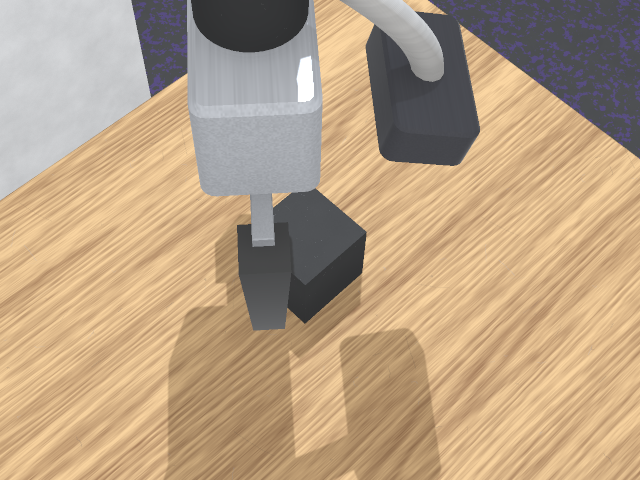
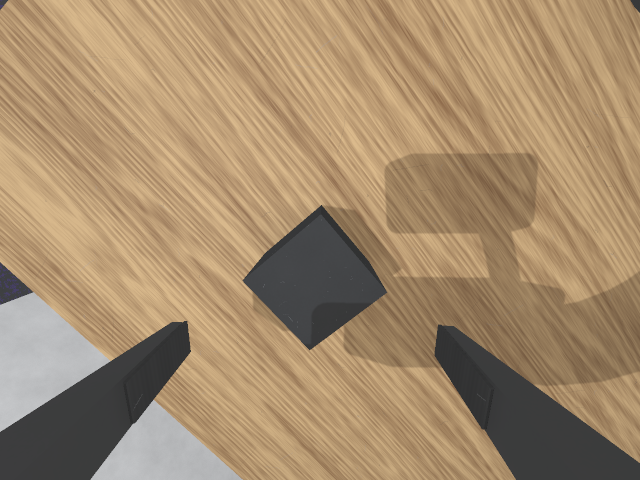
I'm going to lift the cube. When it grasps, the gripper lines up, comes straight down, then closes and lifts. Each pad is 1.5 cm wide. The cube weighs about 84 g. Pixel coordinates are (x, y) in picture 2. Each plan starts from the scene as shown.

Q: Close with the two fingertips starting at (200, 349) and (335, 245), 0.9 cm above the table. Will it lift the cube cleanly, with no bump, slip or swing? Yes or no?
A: No

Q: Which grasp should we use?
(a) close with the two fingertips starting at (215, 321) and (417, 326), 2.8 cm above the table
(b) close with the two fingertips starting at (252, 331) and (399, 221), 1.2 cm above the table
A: (b)

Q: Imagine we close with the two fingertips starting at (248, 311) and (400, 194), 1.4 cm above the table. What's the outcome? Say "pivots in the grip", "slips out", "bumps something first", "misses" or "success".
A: success

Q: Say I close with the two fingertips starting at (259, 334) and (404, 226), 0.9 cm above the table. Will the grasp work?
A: Yes

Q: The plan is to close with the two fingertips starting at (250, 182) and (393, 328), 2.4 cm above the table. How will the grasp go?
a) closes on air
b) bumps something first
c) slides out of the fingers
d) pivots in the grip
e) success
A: e

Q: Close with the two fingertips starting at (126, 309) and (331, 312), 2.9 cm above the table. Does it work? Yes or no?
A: No

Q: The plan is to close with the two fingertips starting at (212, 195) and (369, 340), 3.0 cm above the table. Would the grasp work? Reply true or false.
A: true

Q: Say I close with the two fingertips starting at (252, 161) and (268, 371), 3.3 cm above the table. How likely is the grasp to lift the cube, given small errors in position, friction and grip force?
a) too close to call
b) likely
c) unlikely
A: c

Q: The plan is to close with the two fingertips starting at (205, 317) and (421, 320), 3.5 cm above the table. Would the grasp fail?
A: Yes.

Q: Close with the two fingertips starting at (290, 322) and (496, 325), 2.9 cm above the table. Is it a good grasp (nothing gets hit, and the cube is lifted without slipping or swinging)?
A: No
